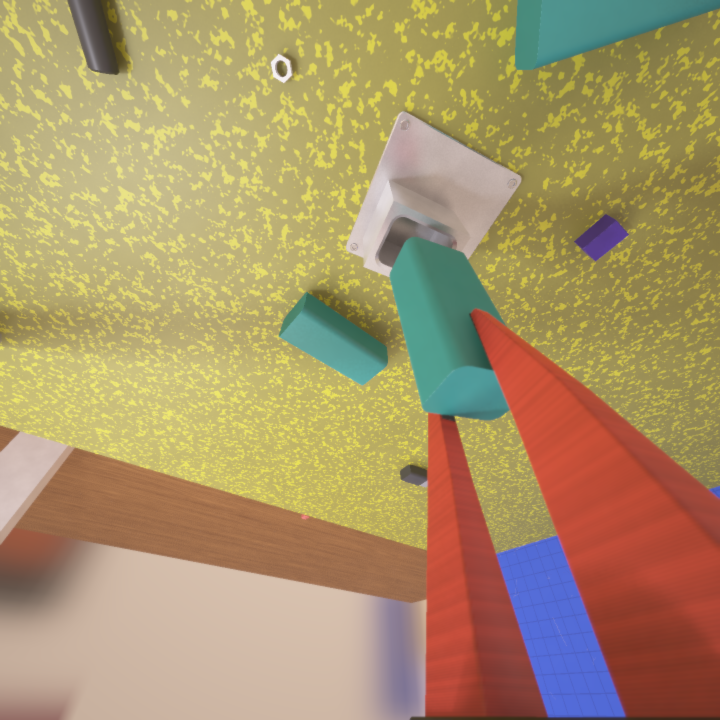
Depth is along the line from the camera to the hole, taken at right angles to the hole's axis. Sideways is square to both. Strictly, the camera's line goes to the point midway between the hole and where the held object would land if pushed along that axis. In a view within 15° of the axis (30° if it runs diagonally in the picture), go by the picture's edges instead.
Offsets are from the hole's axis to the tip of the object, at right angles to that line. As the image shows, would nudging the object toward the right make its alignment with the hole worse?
Yes

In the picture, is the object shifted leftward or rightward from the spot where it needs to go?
It's shifted rightward.

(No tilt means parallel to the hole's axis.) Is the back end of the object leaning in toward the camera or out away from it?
away

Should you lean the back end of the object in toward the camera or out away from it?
toward

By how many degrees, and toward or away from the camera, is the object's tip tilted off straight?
7 degrees, toward the camera.

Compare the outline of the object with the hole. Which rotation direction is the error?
Counterclockwise

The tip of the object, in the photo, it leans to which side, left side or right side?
left

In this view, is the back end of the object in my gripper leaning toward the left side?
No

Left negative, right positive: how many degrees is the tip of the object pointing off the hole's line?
-2°

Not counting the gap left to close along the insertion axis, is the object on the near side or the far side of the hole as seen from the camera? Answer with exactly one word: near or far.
far
